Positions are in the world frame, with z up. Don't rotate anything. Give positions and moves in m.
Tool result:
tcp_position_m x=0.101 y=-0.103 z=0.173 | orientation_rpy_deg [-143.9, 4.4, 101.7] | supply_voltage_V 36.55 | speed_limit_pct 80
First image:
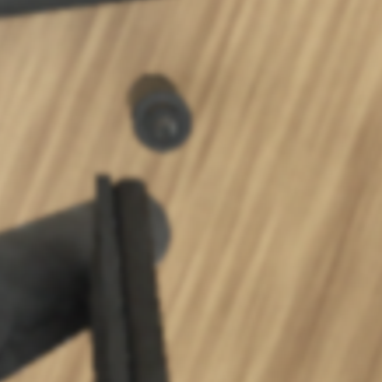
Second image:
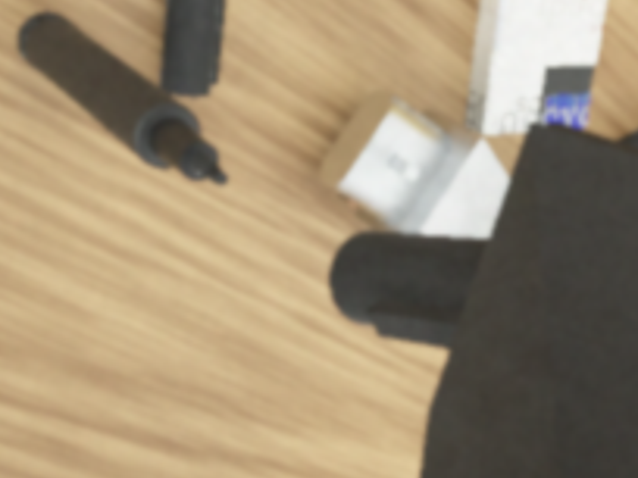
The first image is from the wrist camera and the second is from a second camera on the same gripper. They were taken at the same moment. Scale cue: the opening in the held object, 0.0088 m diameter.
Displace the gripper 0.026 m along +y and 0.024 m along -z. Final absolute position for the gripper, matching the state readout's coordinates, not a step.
x=0.101 y=-0.077 z=0.149
